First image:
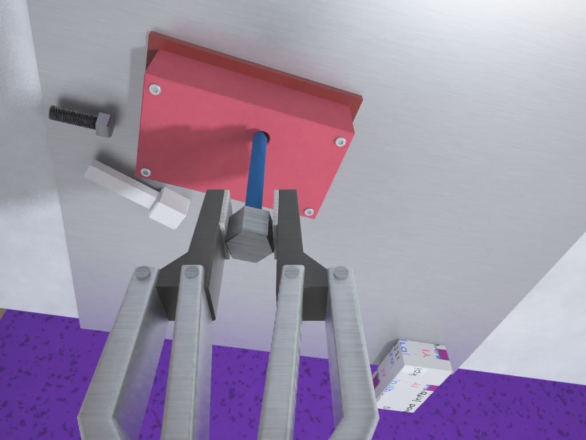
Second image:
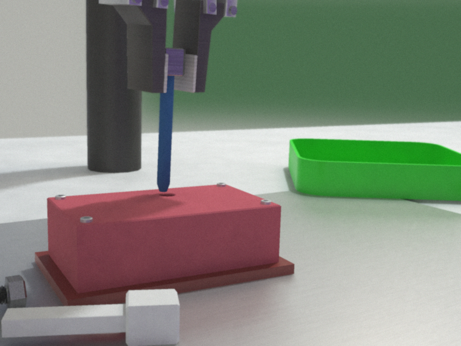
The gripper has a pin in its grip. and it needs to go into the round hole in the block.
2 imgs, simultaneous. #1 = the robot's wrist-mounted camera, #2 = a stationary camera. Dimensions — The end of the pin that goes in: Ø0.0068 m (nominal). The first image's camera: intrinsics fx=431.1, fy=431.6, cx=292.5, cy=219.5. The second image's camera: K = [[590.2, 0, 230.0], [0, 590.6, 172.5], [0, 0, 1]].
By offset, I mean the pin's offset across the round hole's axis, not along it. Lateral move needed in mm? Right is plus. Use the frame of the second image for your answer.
2 mm

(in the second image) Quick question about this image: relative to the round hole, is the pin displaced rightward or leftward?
It's displaced leftward.

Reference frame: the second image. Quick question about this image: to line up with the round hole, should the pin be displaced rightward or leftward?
It should be displaced rightward.

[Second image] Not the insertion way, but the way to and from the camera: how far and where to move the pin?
2 mm closer to the camera

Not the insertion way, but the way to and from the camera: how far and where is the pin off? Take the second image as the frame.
2 mm too far from the camera

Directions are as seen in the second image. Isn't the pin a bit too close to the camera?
No

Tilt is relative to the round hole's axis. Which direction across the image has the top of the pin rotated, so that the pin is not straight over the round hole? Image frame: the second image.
Right

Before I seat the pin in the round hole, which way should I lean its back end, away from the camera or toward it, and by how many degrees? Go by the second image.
Away from the camera, by 2 degrees.

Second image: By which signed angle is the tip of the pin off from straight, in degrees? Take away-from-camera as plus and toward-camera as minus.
+2°
